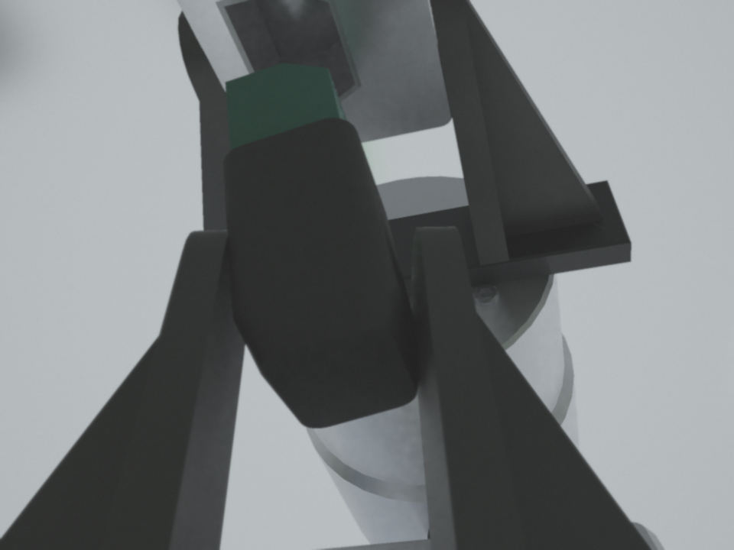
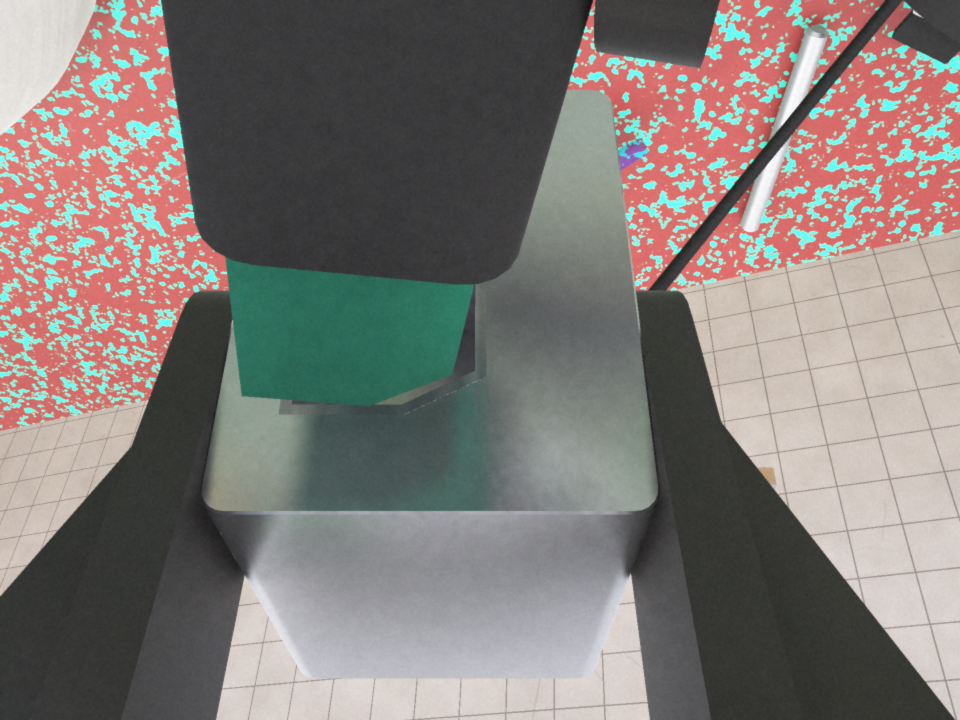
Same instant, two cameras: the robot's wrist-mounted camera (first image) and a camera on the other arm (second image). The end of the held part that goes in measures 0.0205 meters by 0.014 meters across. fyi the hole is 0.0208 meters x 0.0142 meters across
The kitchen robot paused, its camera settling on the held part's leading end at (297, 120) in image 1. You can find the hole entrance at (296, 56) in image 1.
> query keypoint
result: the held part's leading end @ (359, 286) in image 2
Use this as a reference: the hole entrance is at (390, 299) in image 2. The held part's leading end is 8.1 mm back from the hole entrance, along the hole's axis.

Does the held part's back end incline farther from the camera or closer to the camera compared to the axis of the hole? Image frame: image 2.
closer
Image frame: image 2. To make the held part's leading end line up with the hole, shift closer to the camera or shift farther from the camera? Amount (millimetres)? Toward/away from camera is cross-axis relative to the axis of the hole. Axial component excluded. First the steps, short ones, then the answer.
Image 2: tip at (359, 286), hole at (390, 299)
Image 1: tip at (297, 120), hole at (296, 56)
Let g be the gap along the axis, d the offset away from image 2's camera, and s the offset to the right in image 2
s ≈ -2.3 mm
In image 2 it looks 1.2 mm out along the axis: 0.62 g + 0.78 d + 0.02 s = 1.2
In image 1 it looks 9.1 mm out along the axis: 0.59 g - 0.68 d - 0.43 s = 9.1
Solving: g = 8.1 mm, d = -4.9 mm
Answer: 4.9 mm farther
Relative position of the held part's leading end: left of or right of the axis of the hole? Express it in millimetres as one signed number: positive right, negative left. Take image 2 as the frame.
-2.3
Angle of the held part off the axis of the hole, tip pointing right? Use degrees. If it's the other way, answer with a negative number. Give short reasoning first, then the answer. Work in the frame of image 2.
Tip at (359, 286)
20 mm back along its center line: (375, 63)
If it were straight, that would be at (319, 58)
The difference has a component of 54.7 px right
At about 18.18 px/mm, that's 54.7 / 18.18 = 3.0 mm
Its back end leans asin(3.0 / 20) = 9° that way, so its tip points left
Answer: -9
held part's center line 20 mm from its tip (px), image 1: (314, 218)
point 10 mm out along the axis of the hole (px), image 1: (294, 100)
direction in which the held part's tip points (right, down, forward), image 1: [-0.17, -0.77, 0.61]
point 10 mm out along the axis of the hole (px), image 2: (379, 216)
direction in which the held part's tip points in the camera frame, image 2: [-0.15, 0.55, 0.82]
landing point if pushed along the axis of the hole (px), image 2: (370, 349)
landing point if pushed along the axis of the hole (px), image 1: (299, 85)
